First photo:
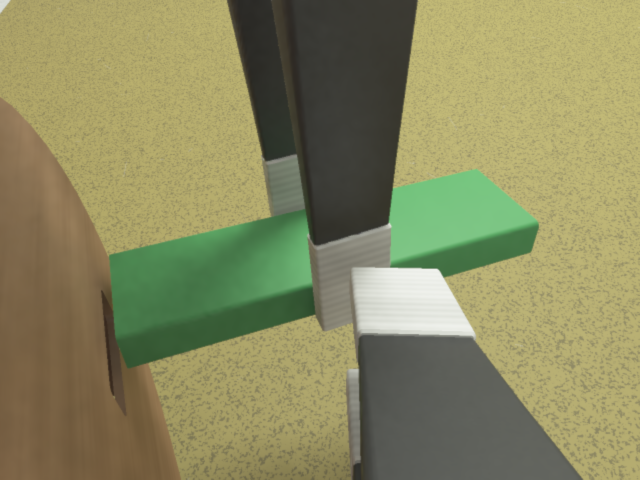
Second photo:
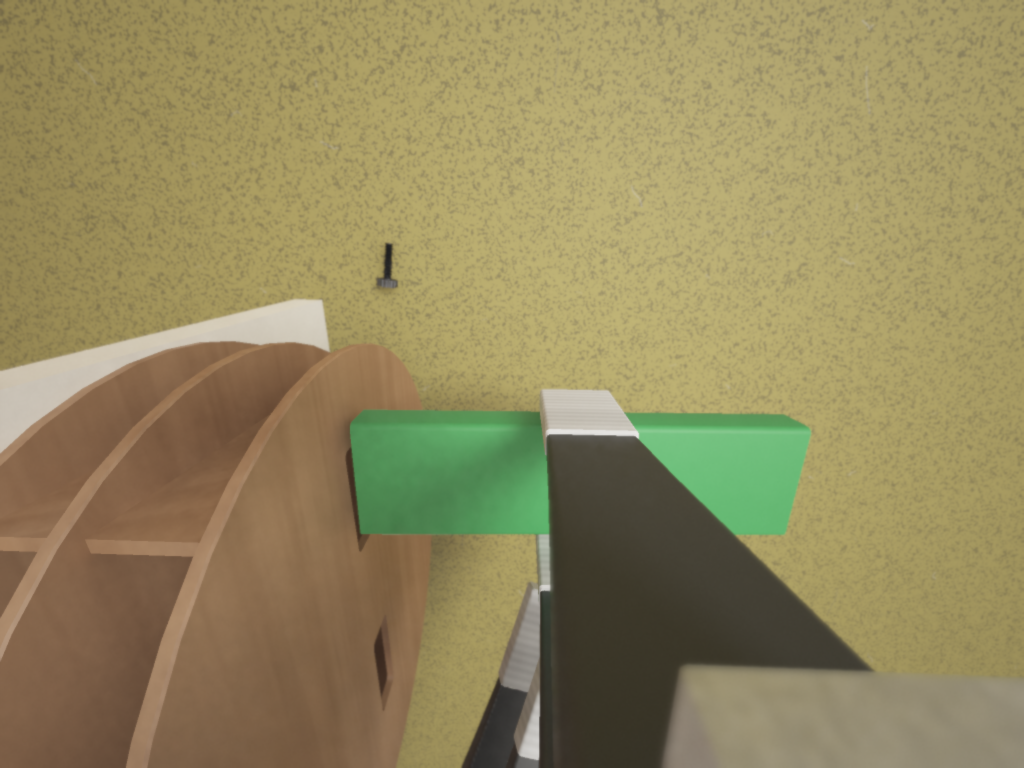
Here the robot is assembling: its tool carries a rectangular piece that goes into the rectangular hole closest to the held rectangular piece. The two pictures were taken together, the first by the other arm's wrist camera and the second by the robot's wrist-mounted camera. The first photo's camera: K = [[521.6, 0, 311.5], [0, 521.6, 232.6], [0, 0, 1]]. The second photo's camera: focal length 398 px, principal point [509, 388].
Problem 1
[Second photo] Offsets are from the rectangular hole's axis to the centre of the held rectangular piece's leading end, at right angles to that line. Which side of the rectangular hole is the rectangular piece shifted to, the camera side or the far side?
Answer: The camera side, 9 mm.

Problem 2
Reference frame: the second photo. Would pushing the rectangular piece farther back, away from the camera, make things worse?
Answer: No

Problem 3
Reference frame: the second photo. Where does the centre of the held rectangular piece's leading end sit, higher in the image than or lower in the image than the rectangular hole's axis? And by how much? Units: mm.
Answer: 6 mm higher

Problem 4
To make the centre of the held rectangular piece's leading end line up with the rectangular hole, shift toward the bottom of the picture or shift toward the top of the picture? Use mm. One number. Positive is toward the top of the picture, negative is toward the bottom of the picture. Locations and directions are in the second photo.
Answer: -6

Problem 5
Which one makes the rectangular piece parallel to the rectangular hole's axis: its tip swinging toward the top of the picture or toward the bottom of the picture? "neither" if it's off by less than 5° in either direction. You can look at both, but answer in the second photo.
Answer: neither

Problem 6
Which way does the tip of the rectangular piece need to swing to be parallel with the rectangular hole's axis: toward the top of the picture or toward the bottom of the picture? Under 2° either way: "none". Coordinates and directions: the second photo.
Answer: none

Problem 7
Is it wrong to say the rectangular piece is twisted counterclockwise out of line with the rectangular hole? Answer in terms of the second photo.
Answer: Yes

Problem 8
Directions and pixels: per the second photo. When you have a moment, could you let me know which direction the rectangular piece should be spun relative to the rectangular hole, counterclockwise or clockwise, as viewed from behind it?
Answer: Counterclockwise

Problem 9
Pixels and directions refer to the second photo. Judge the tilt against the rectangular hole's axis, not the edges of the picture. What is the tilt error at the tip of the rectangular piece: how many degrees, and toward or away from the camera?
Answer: 3° toward the camera
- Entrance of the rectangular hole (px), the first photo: [113, 349]
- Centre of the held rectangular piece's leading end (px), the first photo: [118, 308]
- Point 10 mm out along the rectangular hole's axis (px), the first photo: [151, 337]
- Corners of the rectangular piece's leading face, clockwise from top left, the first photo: [108, 252], [120, 284], [128, 371], [115, 339]
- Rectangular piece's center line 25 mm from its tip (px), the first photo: [208, 284]
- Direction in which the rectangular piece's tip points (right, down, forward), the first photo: [-0.94, 0.23, -0.25]
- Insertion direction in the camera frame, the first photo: [-0.94, 0.27, -0.22]
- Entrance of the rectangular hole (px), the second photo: [361, 493]
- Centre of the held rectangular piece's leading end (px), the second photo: [363, 471]
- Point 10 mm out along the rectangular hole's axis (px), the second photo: [393, 494]
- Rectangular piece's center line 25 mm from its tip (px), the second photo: [449, 472]
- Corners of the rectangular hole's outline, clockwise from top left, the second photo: [362, 432], [374, 526], [359, 554], [344, 454]
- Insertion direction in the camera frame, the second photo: [-1.00, -0.02, 0.02]
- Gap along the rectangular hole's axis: 3 mm
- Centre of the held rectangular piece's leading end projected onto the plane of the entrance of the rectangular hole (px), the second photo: [351, 471]
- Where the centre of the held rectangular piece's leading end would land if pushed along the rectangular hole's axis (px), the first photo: [105, 312]

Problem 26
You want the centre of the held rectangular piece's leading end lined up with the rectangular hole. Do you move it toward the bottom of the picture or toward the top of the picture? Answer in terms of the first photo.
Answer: Down

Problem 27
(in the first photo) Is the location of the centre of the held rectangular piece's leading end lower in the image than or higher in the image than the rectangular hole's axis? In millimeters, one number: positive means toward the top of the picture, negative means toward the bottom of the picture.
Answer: 10
